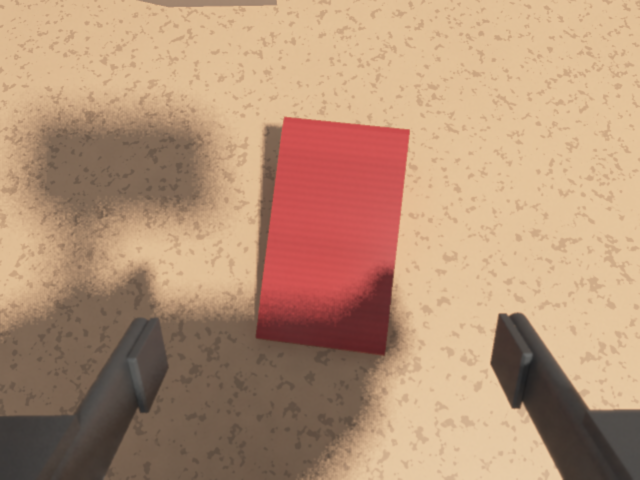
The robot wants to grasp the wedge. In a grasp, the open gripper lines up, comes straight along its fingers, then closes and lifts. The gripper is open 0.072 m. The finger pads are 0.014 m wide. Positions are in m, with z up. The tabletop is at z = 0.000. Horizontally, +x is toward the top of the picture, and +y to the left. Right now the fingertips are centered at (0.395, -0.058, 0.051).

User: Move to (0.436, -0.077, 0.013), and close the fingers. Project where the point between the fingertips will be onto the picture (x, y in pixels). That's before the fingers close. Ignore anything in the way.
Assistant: (385, 227)

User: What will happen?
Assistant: A finger hits the wedge on the way in.
